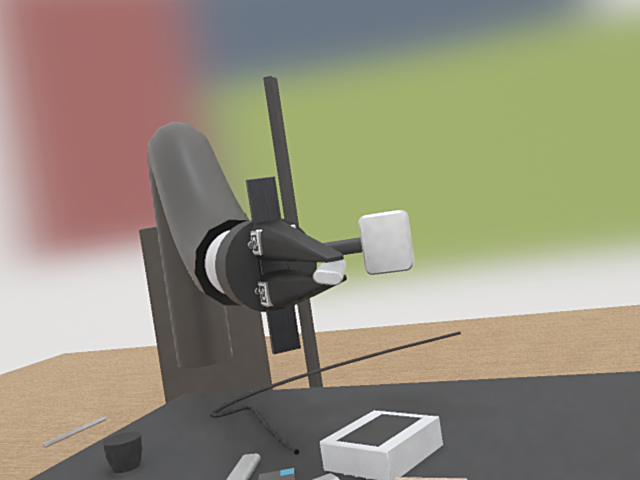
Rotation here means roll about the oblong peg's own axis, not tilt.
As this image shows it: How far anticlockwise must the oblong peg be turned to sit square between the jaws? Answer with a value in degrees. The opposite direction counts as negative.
14.3
